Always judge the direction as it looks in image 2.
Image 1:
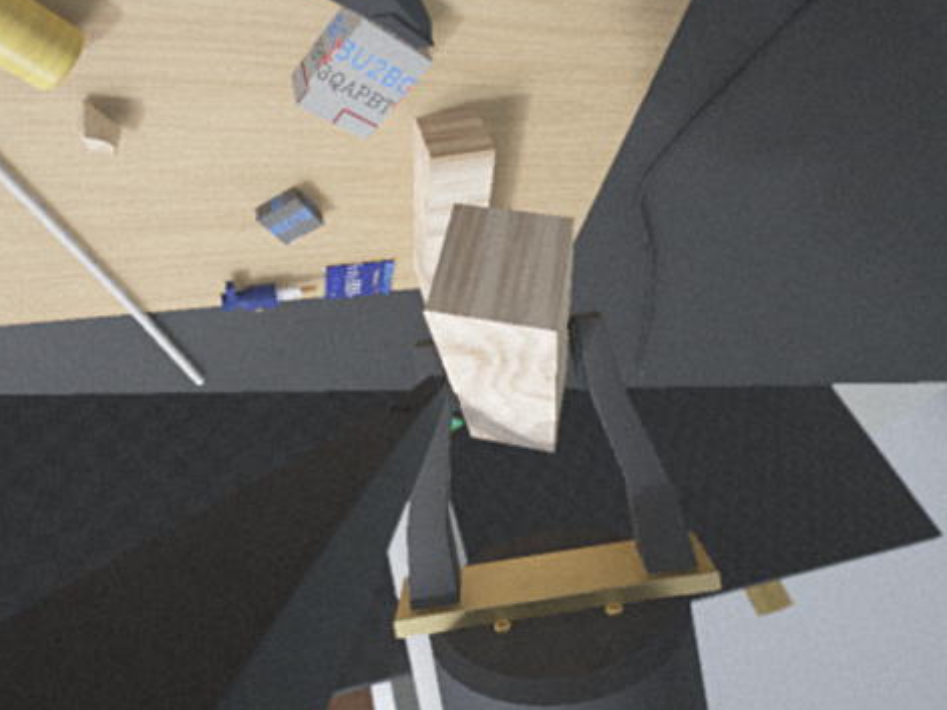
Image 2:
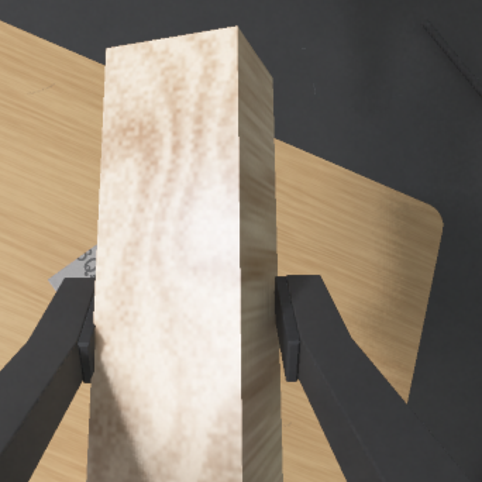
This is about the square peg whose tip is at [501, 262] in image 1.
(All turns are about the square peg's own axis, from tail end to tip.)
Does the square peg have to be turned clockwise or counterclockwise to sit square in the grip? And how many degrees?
20° clockwise
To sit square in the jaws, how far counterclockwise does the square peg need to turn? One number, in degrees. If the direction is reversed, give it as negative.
-20
